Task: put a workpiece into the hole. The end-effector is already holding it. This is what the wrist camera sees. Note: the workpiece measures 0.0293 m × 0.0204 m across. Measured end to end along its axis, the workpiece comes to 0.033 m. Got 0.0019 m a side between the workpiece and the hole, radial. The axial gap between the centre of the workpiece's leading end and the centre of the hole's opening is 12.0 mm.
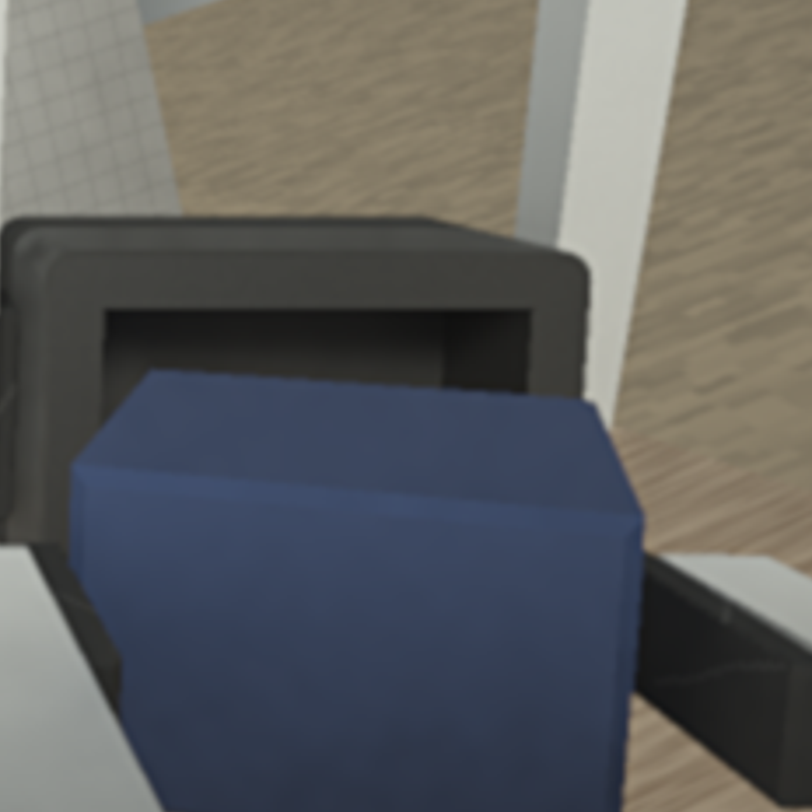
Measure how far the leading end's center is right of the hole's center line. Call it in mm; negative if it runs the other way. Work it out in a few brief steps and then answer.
Leading end at (356, 520), hole at (310, 459)
Gap along the axis ≈ 12.0 mm
Pushed straight in, it lands at (305, 480)
Its miss has a component of 3.8 px left
Scale that way ≈ 12.86 px/mm
Offset = 3.8 / 12.86 = 0.3 mm
Answer: -0.3
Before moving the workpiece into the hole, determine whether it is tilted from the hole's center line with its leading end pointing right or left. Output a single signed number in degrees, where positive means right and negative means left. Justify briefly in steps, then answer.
Leading end at (356, 520)
30 mm back along its center line: (334, 653)
If it were straight, that would be at (538, 663)
The difference has a component of 190.9 px left
At about 18.24 px/mm, that's 190.9 / 18.24 = 10.5 mm
Its tail end leans asin(10.5 / 30) = 20° that way, so its leading end points right
Answer: 20
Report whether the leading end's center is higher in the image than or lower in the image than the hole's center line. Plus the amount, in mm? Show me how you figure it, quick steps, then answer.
Leading end at (356, 520), hole at (310, 459)
Gap along the axis ≈ 12.0 mm
Pushed straight in, it lands at (305, 480)
Its miss has a component of 20.8 px down in the image
Scale that way ≈ 12.36 px/mm
Offset = 20.8 / 12.36 = 1.7 mm
Answer: Lower, 1.7 mm
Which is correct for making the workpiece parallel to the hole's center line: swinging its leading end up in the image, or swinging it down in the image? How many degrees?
Down, 1 degree
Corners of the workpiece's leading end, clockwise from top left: (166, 381), (576, 410), (558, 668), (158, 618)
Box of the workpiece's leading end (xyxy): [158, 381, 576, 668]
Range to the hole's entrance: 14.7 cm
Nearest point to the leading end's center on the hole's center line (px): (361, 497)
